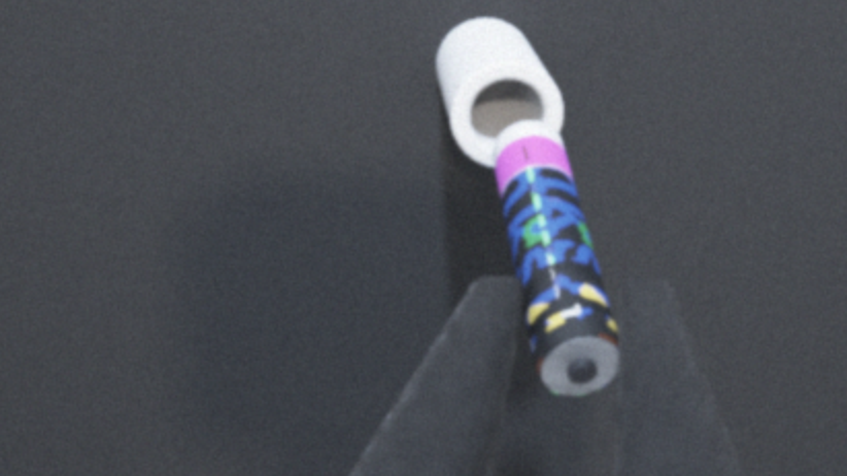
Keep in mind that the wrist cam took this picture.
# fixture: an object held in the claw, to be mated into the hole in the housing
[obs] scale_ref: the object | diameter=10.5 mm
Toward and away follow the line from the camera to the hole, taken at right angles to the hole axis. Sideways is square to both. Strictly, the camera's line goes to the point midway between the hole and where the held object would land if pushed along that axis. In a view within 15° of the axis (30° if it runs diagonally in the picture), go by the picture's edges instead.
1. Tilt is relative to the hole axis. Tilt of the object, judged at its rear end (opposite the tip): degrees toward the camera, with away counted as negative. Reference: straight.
-16°

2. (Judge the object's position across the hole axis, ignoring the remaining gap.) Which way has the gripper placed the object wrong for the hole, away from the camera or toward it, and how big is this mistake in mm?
Away from the camera, 3 mm.

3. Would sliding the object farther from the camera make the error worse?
Yes

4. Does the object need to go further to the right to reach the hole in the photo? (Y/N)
N

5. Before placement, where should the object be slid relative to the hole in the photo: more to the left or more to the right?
It should be slid more to the left.

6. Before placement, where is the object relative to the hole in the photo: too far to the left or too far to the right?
It's too far to the right.
